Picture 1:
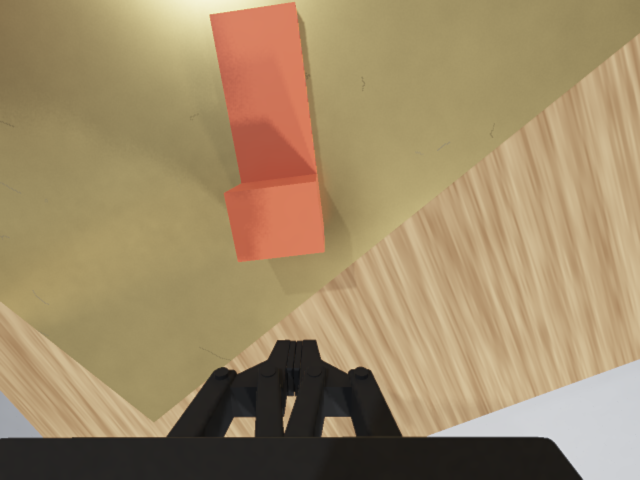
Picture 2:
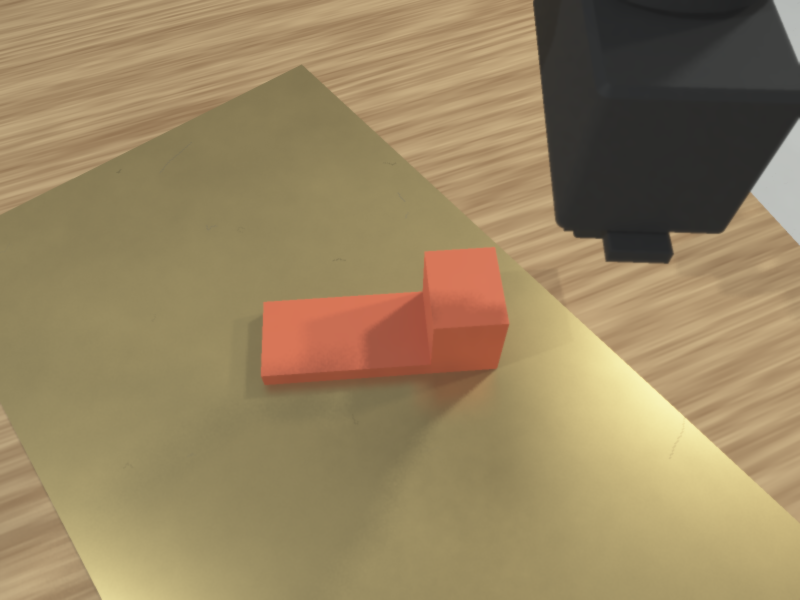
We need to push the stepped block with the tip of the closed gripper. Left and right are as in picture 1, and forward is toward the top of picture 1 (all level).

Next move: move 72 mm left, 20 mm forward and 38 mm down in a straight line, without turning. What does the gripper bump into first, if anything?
Nothing
